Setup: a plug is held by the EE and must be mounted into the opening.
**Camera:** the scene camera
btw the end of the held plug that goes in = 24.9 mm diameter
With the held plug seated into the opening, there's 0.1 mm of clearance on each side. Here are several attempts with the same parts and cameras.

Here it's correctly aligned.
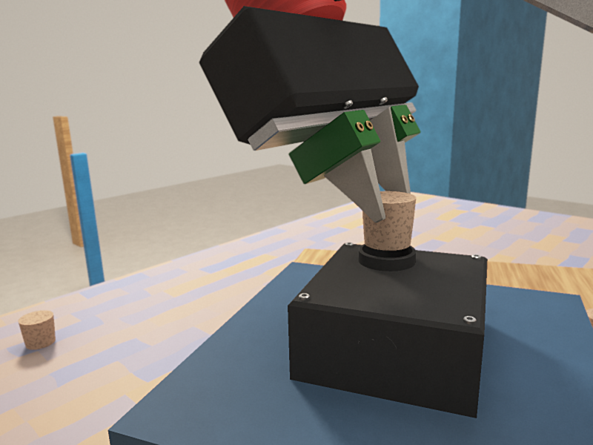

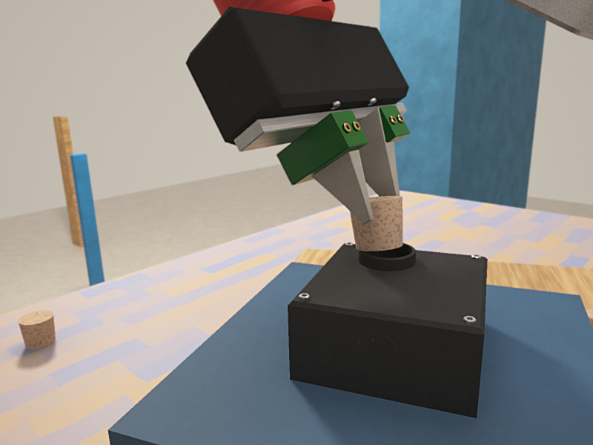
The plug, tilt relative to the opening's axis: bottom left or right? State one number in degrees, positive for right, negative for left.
6
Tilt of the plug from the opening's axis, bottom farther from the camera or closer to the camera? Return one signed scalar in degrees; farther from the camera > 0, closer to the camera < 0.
-8
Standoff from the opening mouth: 0.28 cm

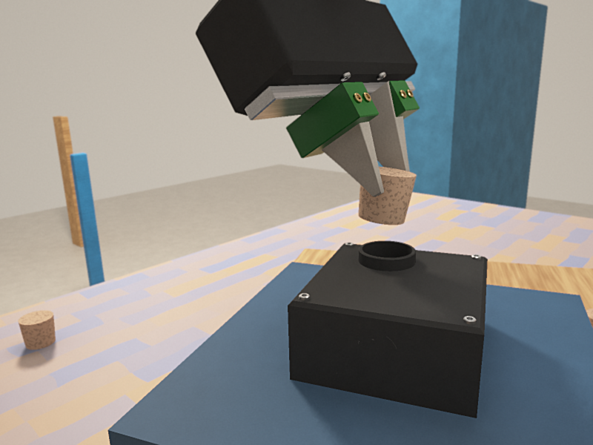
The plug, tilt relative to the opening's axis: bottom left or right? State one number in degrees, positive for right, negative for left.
-8
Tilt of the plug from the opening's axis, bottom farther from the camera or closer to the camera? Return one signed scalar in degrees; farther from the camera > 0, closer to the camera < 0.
-2
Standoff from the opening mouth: 1.60 cm

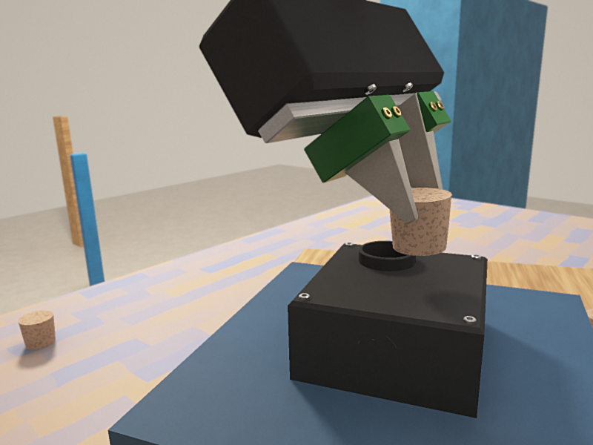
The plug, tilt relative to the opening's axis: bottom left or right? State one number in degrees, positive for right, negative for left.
2
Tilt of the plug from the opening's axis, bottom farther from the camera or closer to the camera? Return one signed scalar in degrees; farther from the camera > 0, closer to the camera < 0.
1
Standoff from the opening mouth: 1.10 cm

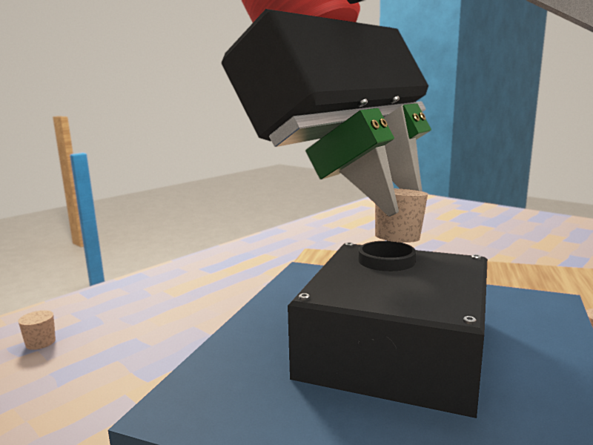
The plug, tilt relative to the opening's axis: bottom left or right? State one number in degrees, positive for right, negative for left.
-3
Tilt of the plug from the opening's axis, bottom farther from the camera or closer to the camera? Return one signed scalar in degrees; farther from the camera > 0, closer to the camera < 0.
-5
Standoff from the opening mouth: 0.35 cm

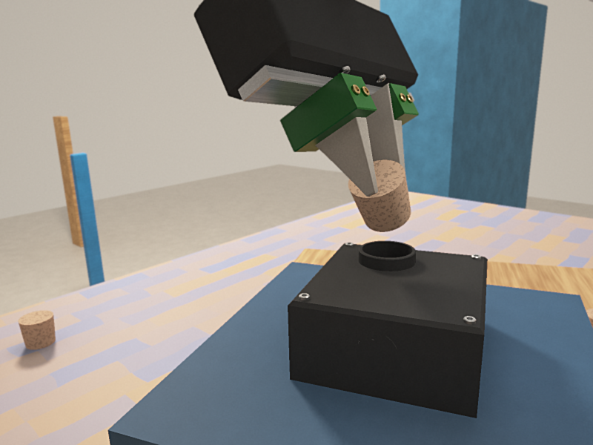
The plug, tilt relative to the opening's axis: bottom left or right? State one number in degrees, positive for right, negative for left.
14
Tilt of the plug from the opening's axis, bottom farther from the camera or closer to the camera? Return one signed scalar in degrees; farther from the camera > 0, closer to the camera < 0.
28
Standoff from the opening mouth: 1.88 cm
